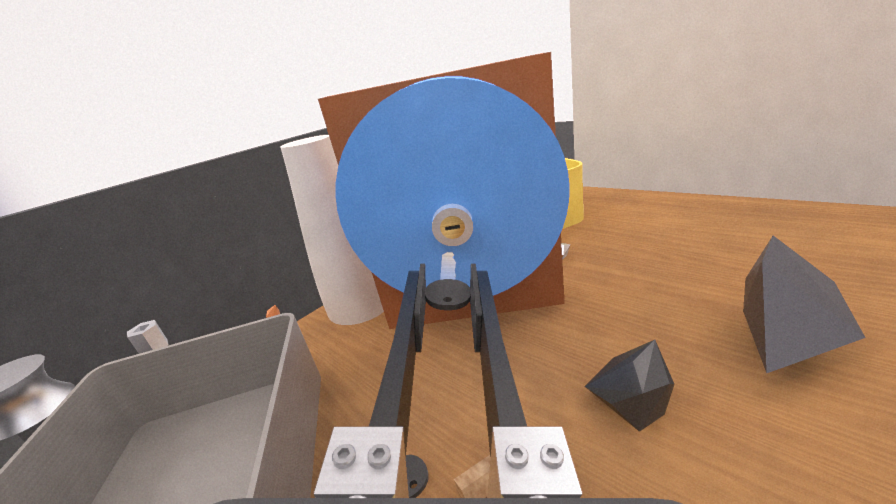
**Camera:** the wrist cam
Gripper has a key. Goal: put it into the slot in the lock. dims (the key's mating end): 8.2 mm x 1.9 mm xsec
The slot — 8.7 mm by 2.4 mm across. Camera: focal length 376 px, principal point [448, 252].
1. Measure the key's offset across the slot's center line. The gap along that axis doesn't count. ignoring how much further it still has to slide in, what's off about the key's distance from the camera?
it's too far
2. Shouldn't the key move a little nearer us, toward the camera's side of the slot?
Yes
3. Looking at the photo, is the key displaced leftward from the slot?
Yes
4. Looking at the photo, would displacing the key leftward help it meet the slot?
No
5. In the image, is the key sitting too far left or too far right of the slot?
Left
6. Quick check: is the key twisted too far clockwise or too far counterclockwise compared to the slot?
clockwise
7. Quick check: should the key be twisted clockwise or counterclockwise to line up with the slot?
counterclockwise
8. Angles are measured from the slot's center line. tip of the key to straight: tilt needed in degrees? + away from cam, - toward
+2°
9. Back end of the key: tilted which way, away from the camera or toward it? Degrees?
Away from the camera, 2°
